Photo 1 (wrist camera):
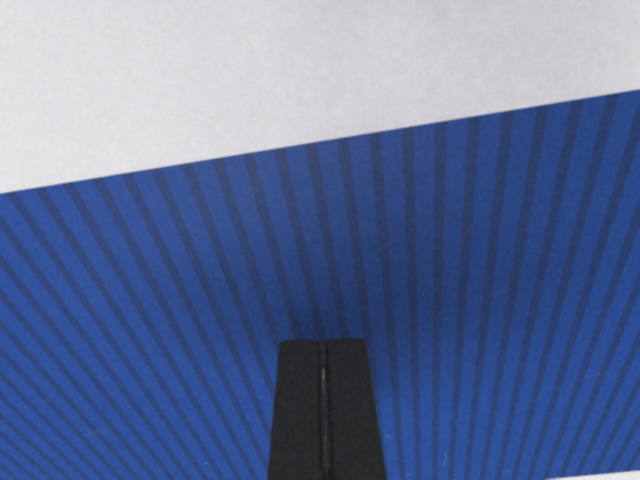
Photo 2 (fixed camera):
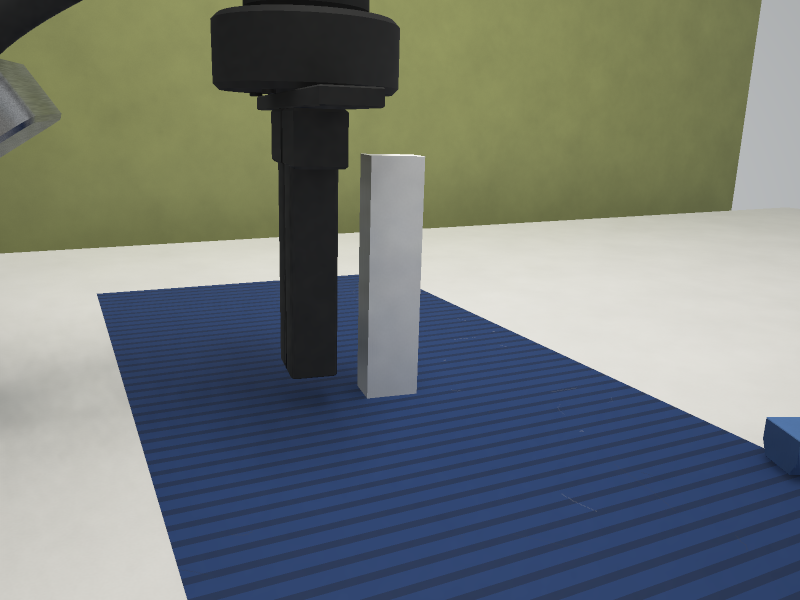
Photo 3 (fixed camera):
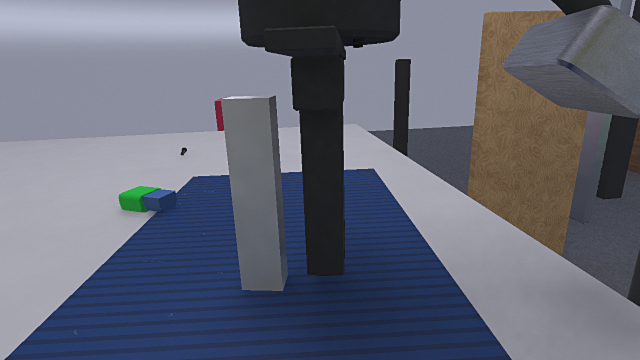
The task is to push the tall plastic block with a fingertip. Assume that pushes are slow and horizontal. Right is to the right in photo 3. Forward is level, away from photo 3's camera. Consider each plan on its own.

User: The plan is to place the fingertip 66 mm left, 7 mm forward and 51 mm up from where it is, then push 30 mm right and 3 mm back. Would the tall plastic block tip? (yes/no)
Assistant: yes

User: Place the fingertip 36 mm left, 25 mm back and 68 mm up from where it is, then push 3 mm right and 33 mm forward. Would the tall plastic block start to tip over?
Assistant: Yes

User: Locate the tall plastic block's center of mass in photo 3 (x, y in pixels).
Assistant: [258, 196]

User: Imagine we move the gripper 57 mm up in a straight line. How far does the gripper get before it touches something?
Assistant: All the way

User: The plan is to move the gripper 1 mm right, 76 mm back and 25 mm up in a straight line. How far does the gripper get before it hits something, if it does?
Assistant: All the way

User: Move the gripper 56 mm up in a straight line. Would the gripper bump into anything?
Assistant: No
